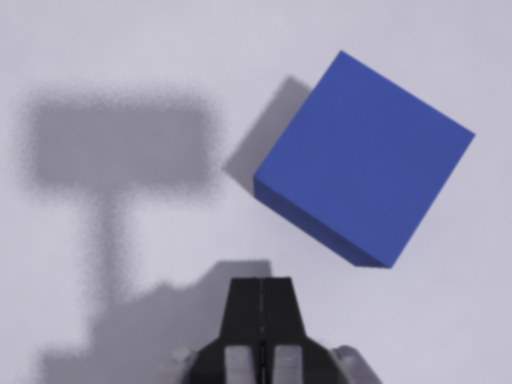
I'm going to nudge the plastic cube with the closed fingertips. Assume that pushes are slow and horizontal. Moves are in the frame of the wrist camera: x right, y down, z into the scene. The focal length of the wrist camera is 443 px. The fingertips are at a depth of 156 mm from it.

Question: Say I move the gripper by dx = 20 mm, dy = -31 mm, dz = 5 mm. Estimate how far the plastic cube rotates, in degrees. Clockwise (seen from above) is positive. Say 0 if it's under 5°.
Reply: 0

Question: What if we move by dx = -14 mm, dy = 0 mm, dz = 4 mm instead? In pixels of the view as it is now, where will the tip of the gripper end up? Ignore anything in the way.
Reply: (221, 297)

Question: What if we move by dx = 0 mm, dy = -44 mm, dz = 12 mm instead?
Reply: (261, 175)
